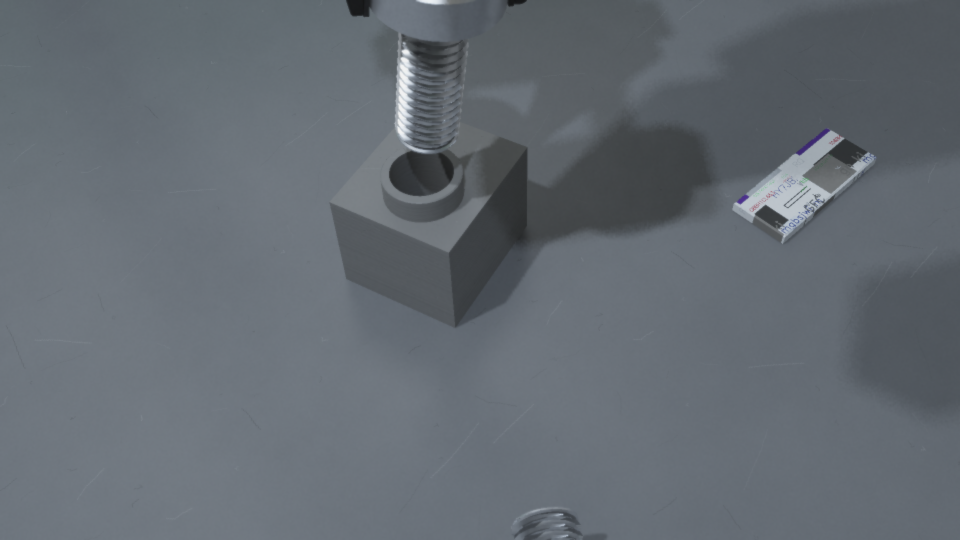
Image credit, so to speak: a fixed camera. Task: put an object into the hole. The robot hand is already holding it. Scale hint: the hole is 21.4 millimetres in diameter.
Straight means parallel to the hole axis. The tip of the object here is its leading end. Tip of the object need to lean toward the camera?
Yes
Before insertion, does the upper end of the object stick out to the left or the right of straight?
right
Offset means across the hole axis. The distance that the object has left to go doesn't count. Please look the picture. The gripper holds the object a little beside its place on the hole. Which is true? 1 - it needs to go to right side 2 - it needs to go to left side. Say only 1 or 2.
2
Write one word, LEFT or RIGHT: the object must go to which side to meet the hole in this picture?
LEFT
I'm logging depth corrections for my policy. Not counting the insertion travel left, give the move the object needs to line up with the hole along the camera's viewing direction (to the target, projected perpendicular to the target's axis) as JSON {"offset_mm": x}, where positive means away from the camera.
{"offset_mm": 3}
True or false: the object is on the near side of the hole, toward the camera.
True
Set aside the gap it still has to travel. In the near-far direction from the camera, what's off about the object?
It's too near the camera.
